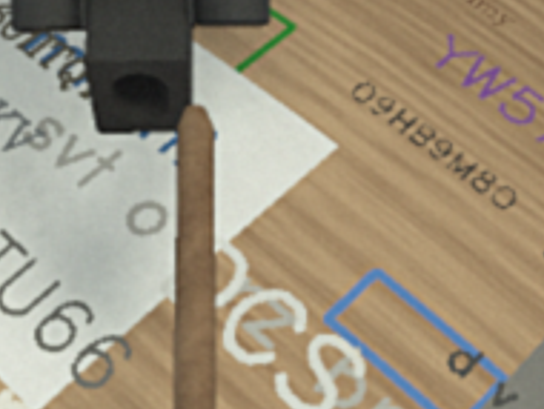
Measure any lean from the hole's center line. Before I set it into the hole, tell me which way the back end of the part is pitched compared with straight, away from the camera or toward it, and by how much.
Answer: Away from the camera by 2.5°
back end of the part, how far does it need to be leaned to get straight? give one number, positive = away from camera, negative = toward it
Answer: -2.5°
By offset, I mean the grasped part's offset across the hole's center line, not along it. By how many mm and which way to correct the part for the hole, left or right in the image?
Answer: 9 mm left
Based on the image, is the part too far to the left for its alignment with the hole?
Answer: No
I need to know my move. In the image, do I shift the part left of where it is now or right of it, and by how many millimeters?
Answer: Left of it, 9 mm
